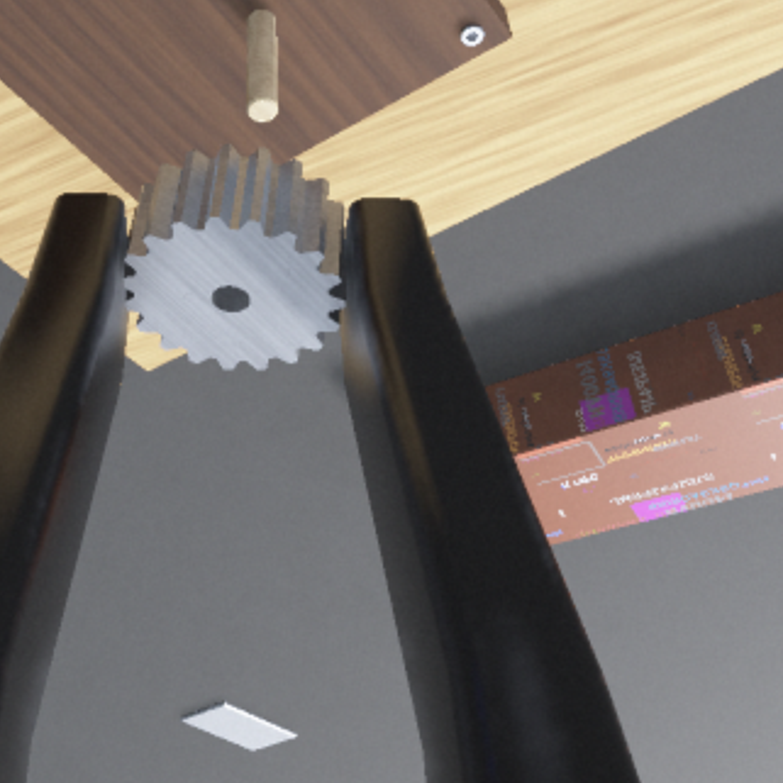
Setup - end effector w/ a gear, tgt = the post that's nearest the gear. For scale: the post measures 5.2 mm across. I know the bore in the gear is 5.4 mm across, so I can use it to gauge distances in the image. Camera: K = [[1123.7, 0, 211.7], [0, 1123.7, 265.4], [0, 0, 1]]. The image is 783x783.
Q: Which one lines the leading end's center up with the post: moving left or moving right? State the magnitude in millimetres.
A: Right, 3.2 mm
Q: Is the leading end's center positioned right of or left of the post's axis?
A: Left
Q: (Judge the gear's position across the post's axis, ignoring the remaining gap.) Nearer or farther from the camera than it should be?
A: nearer
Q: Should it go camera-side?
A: No.
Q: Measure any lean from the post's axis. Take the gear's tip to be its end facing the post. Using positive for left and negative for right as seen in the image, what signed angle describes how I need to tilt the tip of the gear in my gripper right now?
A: 5°
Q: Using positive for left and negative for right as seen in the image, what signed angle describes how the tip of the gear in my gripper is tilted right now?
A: -5°
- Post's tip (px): [262, 110]
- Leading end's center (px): [241, 226]
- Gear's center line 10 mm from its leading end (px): [233, 277]
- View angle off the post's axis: 39°
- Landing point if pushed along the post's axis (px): [242, 89]
